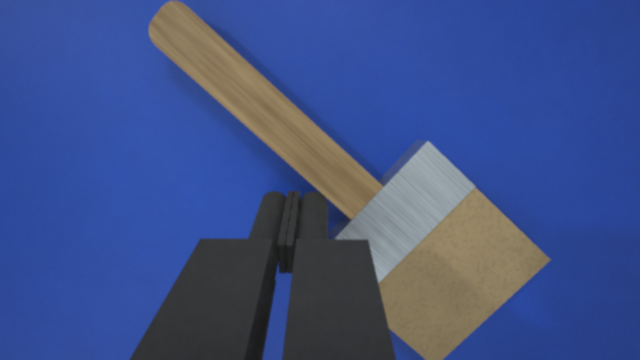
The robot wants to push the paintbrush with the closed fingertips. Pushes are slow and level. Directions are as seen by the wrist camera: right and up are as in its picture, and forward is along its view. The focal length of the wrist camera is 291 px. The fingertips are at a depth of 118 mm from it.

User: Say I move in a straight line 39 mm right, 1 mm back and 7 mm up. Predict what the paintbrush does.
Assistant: It slides, and turns clockwise by about 20° (seen from above).

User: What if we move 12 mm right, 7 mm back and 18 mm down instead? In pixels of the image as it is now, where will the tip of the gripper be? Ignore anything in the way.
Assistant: (325, 252)
